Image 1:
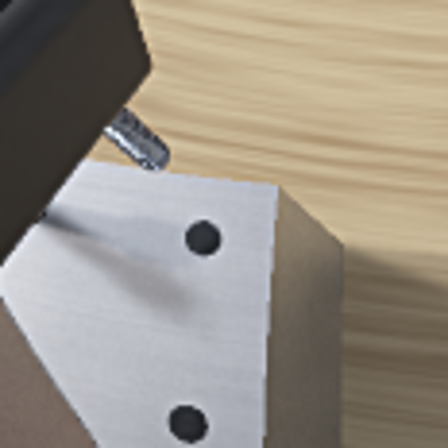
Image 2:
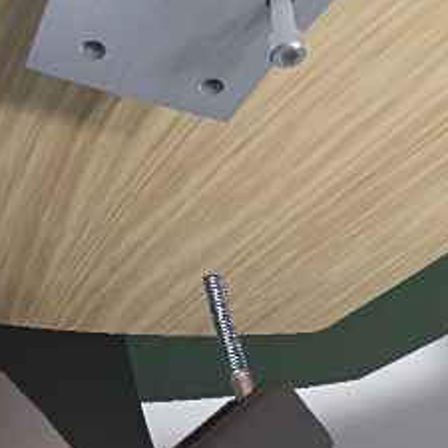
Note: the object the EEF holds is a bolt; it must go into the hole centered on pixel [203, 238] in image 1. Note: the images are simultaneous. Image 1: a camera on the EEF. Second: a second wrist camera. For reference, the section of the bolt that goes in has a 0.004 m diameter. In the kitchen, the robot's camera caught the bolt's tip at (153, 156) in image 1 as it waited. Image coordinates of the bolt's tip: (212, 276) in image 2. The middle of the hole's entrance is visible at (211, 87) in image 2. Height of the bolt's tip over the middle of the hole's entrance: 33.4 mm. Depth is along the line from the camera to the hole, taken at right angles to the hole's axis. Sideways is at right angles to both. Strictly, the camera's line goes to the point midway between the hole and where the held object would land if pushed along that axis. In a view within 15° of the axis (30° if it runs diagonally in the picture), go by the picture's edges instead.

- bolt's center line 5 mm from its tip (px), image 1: (132, 136)
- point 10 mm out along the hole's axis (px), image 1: (169, 212)
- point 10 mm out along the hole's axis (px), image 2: (216, 132)
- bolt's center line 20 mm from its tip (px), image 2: (244, 390)
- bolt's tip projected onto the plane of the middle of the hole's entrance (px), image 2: (188, 113)
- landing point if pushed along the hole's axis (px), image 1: (272, 253)
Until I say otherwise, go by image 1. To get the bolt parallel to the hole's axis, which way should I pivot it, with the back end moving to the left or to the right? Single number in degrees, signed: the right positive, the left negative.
0
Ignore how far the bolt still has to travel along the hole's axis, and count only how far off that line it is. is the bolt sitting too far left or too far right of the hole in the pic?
too far right
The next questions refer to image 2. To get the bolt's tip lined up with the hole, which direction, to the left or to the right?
right
